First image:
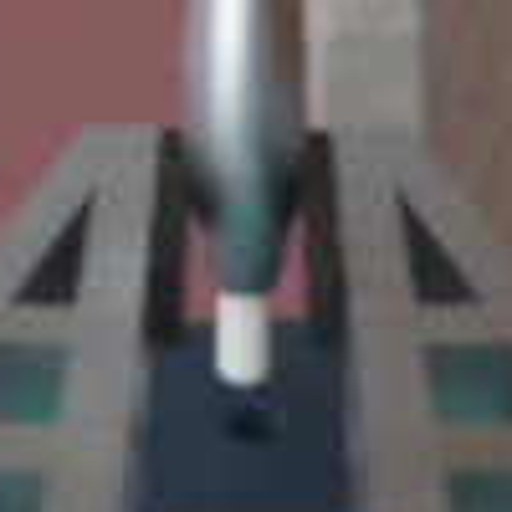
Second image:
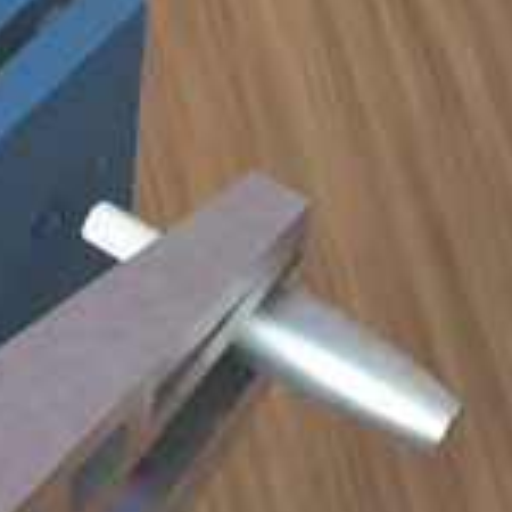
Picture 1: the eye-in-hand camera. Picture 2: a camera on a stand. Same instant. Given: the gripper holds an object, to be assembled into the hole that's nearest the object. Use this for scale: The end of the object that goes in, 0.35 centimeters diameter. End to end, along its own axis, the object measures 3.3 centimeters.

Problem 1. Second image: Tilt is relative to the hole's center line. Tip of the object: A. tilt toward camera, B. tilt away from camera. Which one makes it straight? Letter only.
B
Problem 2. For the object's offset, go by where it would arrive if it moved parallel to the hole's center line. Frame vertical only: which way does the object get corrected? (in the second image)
Toward the bottom
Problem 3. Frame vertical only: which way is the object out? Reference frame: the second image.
Toward the top
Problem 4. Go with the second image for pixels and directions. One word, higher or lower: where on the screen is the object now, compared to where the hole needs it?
higher
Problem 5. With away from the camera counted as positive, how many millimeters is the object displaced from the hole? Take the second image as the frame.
1 mm
